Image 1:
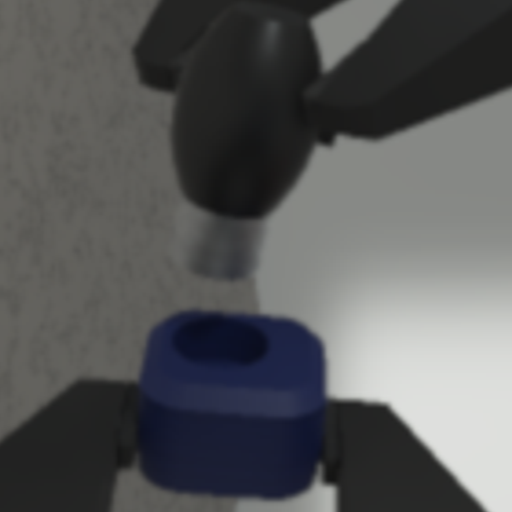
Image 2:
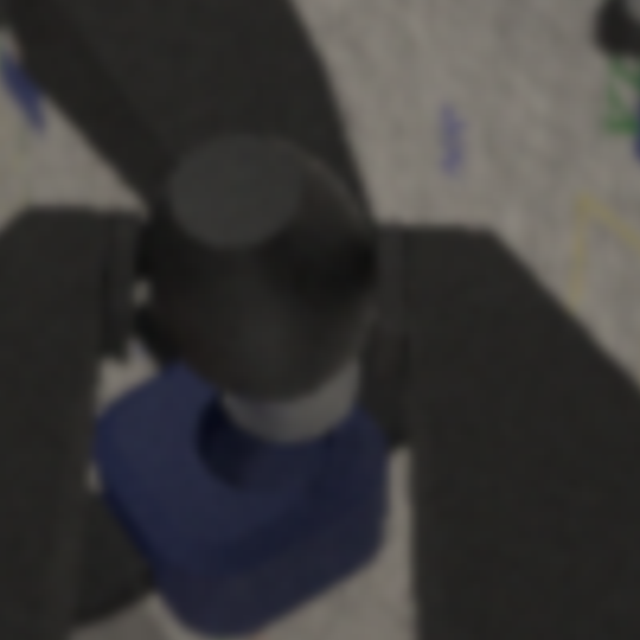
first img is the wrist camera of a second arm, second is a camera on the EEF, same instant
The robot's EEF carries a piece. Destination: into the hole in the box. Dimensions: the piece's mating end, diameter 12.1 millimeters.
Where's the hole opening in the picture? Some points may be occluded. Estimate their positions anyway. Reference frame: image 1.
(220, 341)
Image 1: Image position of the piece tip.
(213, 259)
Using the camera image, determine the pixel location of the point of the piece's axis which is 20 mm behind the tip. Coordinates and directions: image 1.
(246, 116)
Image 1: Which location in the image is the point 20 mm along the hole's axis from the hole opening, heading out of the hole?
(230, 205)
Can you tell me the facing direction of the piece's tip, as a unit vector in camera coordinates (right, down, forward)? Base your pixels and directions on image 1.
[-0.23, 0.93, 0.27]
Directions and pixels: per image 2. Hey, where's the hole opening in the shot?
(264, 434)
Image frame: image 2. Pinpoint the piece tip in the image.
(290, 382)
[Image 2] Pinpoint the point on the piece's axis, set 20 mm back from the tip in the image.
(260, 276)
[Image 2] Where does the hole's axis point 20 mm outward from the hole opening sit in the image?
(254, 314)
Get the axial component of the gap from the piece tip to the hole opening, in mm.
10.9
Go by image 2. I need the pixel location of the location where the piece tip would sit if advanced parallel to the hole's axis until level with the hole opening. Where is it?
(294, 444)
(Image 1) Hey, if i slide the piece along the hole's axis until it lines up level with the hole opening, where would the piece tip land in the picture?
(208, 331)
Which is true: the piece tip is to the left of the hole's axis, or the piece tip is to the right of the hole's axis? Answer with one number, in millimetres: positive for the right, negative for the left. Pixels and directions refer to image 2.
2.8
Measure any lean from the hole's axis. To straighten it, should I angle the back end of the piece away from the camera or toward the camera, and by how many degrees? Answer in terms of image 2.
Away from the camera, 7 degrees
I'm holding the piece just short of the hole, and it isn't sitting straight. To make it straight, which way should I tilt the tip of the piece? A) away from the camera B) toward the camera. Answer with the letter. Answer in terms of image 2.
B
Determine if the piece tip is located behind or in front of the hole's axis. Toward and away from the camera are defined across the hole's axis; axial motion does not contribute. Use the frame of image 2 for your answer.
in front
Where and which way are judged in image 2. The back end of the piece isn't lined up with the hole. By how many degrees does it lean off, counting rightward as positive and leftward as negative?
-6°
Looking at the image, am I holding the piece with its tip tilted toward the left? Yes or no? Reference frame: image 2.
No
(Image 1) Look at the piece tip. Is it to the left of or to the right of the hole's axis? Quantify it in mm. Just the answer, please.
1.7 mm left
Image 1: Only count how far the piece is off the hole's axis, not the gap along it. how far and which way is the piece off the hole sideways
1.7 mm left
